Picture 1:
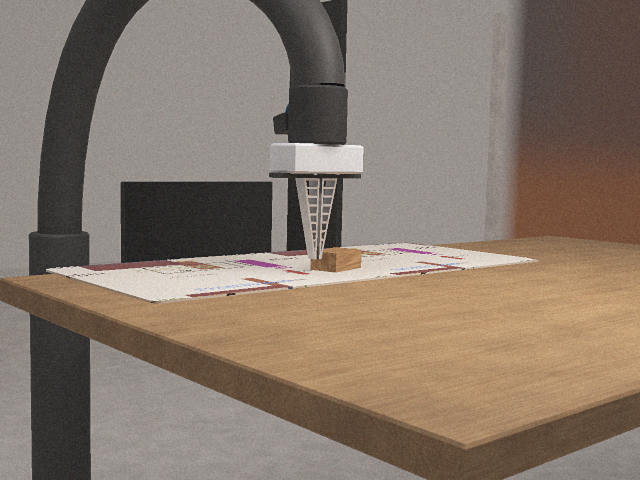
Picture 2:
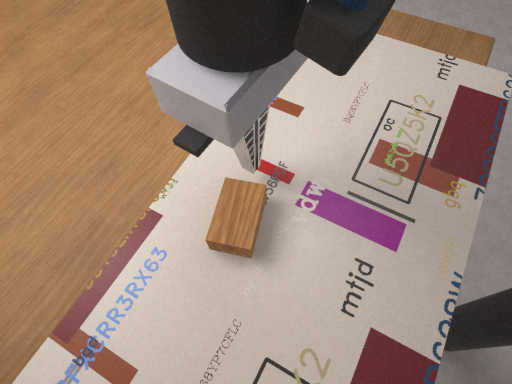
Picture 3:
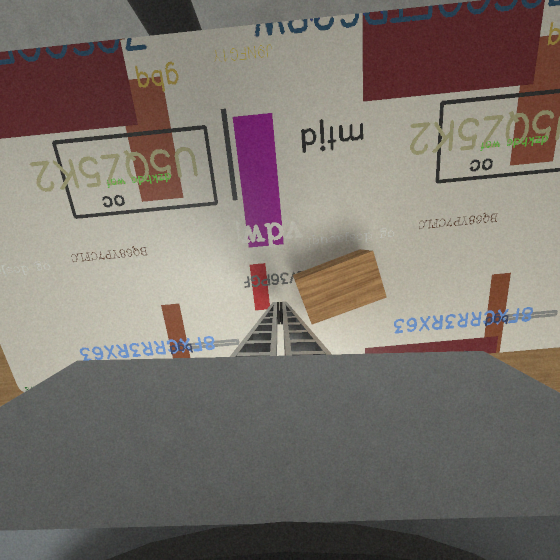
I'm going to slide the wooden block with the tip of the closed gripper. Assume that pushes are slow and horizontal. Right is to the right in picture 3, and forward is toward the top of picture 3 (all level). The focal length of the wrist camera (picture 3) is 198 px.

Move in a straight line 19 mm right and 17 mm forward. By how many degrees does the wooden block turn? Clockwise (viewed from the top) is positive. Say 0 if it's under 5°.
12

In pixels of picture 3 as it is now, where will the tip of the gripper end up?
(303, 288)
